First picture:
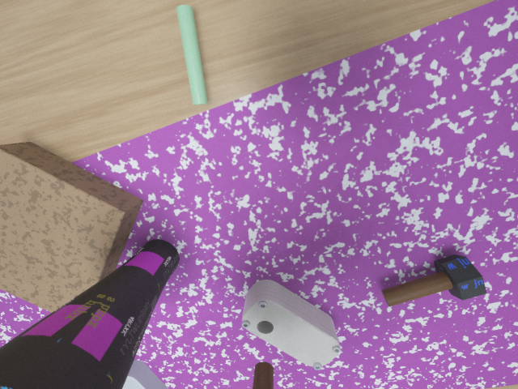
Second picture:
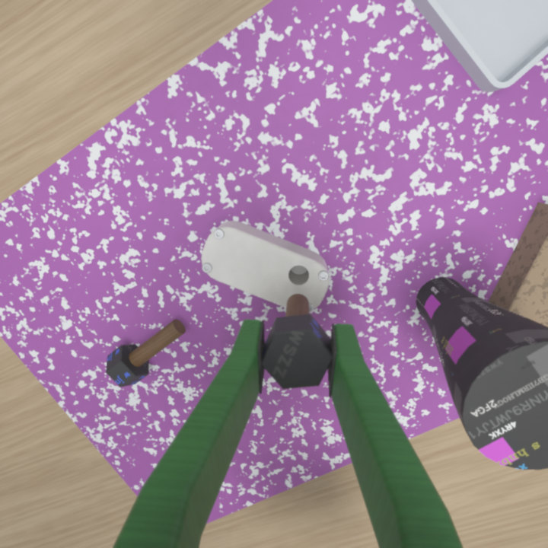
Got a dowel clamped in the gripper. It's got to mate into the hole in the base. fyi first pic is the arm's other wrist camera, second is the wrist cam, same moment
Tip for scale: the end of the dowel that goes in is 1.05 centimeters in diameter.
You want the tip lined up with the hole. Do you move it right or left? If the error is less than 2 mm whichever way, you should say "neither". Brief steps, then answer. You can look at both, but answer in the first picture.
Tip at (264, 368), hole at (265, 327)
Gap along the axis ≈ 30.4 mm
Pushed straight in, it lands at (266, 322)
Its miss has a component of 1.1 px right
Scale that way ≈ 1.51 px/mm
Offset = 1.1 / 1.51 = 0.7 mm
So: neither
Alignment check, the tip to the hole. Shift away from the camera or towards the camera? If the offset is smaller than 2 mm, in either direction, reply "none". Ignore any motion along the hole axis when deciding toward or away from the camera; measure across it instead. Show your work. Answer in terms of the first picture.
The first picture: tip at (264, 368), hole at (265, 327)
The second picture: tip at (297, 304), hole at (298, 275)
Let g be the gap along the axis, d the offset away from the first picture's camera, and s the offset to the right in the first picture
s ≈ 0.8 mm
In the first picture it looks 19.5 mm out along the axis: 0.74 g + 0.67 d = 19.5
In the second picture it looks 13.5 mm out along the axis: 0.3 g - 0.93 d + 0.2 s = 13.5
Solving: g = 30.4 mm, d = -4.5 mm
So: away
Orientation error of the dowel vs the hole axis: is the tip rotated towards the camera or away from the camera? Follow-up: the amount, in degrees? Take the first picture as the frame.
0°
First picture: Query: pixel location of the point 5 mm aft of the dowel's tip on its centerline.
(263, 378)
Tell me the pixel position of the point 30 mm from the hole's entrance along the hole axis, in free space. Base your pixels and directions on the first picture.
(262, 373)
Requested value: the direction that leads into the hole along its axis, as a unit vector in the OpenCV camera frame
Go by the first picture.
[0.08, -0.31, 0.95]
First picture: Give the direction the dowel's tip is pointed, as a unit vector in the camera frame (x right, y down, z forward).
[0.09, -0.31, 0.95]
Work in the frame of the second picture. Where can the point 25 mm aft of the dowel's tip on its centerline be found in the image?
(297, 327)
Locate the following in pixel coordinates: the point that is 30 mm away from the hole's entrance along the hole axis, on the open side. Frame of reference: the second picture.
(297, 294)
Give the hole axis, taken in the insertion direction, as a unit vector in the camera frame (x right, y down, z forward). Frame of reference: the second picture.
[0.07, -0.30, 0.95]
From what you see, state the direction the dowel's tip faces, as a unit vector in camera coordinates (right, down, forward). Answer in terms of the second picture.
[0.07, -0.30, 0.95]
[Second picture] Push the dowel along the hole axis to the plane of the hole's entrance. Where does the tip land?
(298, 283)
